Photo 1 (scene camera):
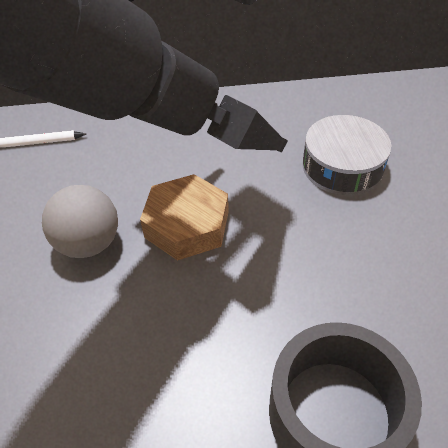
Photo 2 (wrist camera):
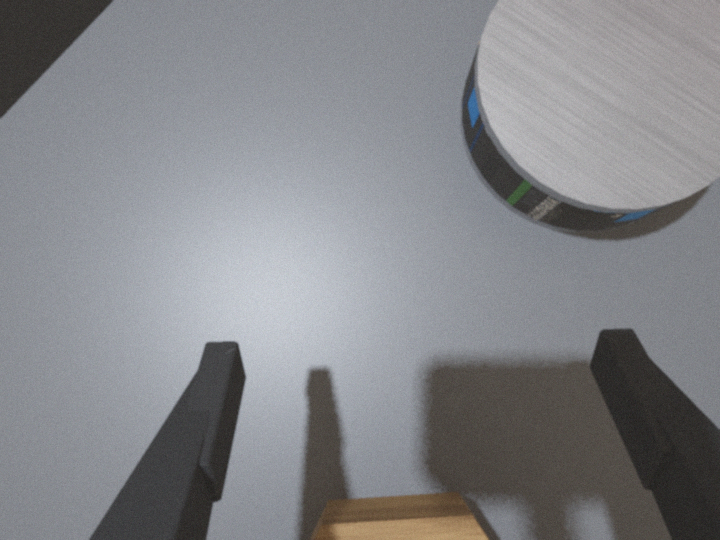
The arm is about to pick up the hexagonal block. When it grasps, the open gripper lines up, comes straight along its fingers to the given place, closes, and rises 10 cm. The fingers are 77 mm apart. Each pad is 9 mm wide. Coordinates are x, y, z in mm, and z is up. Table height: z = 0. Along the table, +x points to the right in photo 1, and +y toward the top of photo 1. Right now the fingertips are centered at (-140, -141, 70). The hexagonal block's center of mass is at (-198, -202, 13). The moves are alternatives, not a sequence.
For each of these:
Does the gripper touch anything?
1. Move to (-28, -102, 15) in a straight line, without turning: Yes.
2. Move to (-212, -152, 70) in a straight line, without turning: No.
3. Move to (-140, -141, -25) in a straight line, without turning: Yes.
